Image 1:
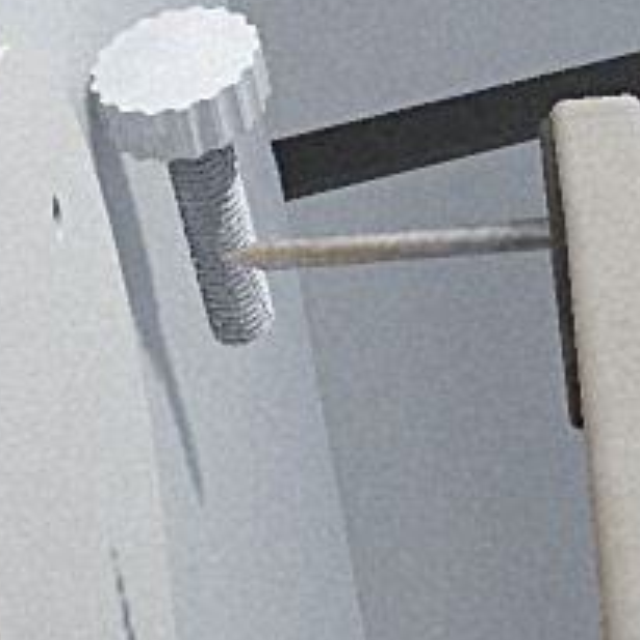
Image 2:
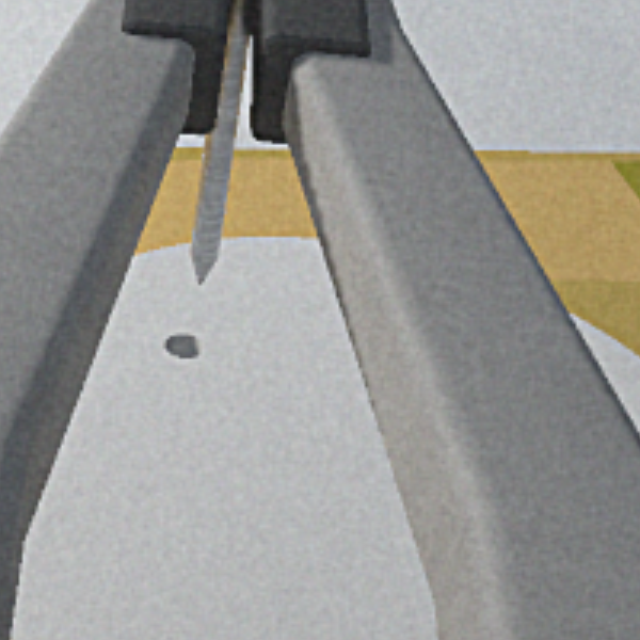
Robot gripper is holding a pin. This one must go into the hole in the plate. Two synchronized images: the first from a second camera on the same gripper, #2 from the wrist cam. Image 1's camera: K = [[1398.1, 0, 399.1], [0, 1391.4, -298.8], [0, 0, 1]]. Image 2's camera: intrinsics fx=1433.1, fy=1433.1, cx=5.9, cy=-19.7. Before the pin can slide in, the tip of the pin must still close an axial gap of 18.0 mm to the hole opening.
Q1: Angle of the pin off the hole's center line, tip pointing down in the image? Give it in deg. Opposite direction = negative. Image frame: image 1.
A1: -9

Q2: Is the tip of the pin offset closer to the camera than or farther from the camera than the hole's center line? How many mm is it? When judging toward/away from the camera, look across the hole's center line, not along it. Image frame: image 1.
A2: 8.1 mm closer

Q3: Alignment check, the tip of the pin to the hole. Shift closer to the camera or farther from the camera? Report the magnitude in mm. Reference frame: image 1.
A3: 8.1 mm farther

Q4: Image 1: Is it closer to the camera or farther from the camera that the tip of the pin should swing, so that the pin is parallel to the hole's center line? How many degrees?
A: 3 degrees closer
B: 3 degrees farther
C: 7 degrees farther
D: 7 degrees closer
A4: D

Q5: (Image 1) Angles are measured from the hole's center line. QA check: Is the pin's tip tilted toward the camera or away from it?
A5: The tip is tilted 7° away from the camera.

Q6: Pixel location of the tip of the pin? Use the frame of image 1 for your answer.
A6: (220, 258)

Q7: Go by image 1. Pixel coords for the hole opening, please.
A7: (57, 218)

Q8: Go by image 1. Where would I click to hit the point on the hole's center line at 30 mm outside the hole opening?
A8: (313, 155)

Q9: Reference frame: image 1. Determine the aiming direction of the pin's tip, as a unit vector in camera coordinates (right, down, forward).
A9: [-0.99, 0.10, 0.06]

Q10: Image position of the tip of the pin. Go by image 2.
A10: (200, 283)

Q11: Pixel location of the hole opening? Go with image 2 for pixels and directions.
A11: (184, 346)

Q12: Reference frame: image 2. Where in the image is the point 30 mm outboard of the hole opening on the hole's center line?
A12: (199, 144)

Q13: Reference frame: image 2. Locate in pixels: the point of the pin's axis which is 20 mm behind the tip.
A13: (217, 156)

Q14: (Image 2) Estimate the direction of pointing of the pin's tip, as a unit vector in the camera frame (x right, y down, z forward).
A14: [-0.02, 0.82, 0.57]

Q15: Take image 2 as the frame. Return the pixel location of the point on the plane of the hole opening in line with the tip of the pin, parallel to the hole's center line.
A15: (190, 405)

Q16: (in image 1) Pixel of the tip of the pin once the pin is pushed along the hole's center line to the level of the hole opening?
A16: (55, 300)
